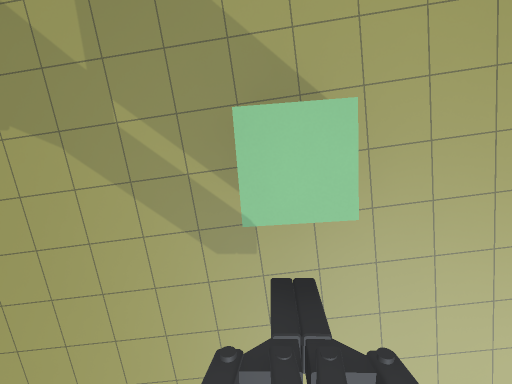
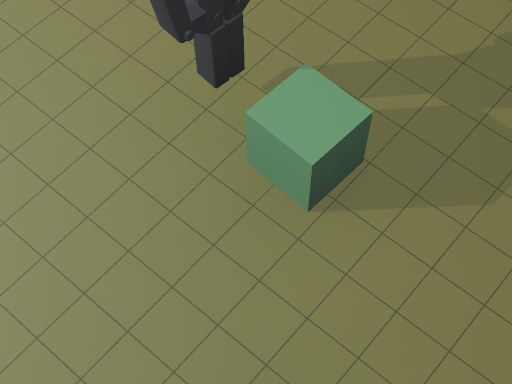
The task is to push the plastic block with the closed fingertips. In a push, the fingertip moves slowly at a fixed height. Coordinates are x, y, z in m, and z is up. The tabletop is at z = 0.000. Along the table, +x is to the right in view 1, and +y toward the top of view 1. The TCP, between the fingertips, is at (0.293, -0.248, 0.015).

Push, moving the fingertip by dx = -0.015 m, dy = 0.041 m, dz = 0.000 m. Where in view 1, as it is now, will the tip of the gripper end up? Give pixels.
(257, 196)

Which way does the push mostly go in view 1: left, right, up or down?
up

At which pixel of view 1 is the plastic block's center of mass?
(292, 158)

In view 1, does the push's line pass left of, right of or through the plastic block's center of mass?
Left of it

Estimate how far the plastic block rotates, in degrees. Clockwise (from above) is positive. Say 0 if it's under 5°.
16

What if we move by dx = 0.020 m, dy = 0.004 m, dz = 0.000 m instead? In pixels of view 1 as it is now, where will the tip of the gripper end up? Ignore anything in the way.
(341, 286)
